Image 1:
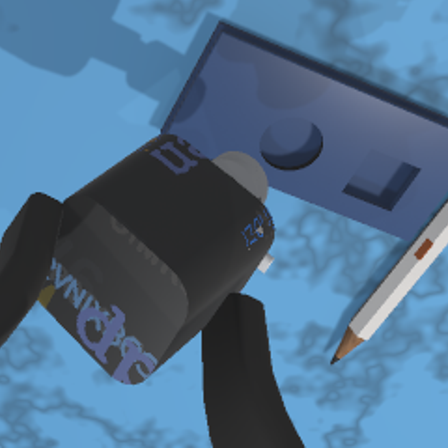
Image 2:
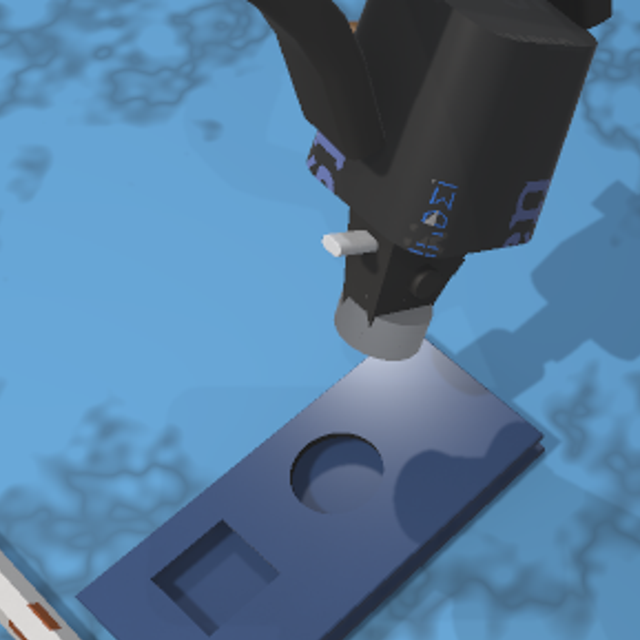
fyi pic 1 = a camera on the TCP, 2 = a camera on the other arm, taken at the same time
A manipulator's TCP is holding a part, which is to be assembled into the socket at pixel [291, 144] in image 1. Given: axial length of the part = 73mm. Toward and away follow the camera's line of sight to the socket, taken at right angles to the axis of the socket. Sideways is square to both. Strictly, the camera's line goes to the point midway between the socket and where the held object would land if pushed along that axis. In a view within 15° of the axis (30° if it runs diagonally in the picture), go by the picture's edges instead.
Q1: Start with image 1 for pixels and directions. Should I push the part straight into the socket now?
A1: Not yet. Swing the part's rear end 24° to the right and 25° further from the camera, pivoting on its tip. Shift the part 18.8 mm to the right and 12.0 mm further from the camera. Then push it straight in.

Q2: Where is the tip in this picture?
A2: [239, 181]

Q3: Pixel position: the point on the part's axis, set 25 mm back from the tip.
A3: [203, 210]

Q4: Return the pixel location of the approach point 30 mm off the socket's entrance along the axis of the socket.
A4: [309, 202]

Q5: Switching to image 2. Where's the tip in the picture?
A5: [376, 334]

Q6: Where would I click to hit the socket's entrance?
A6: [337, 472]

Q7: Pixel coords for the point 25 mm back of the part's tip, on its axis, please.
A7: [412, 234]

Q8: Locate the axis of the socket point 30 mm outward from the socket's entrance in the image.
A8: [305, 405]

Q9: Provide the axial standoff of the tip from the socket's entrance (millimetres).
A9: 29.4

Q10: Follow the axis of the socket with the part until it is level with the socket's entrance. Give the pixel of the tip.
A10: [399, 406]

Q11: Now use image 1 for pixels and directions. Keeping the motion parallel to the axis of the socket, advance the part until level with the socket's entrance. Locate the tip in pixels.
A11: [229, 127]
